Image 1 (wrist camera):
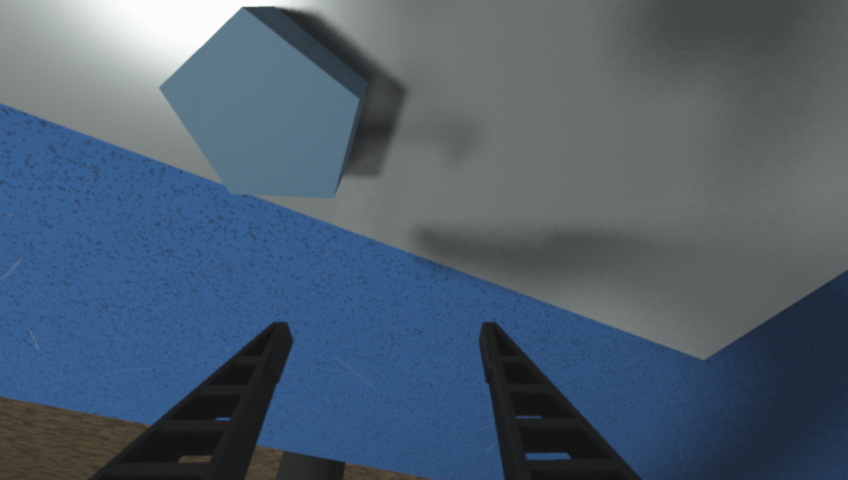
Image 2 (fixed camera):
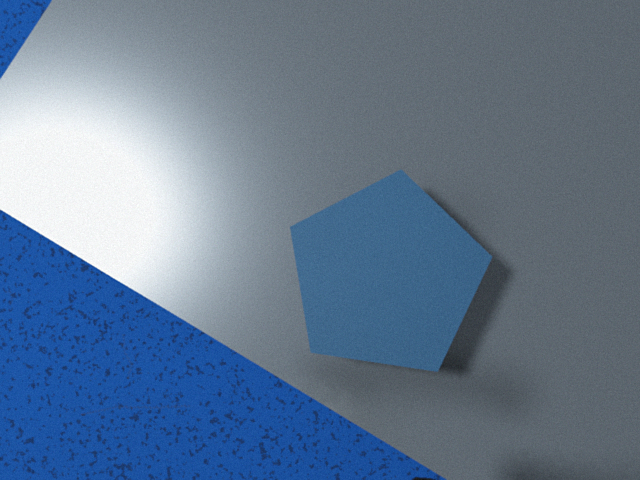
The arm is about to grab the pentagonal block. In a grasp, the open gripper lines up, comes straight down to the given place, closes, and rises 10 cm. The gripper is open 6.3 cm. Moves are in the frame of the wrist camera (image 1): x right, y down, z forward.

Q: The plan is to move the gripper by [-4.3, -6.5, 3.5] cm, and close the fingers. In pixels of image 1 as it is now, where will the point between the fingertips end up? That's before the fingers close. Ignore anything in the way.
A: [298, 161]

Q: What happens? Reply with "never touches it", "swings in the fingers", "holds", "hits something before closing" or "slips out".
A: holds

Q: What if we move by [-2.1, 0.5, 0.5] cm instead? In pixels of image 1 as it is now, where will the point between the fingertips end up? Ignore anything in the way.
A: [326, 342]

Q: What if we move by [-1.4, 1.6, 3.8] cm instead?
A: [365, 344]

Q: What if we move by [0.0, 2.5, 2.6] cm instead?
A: [393, 373]

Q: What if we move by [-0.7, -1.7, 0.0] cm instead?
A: [364, 279]
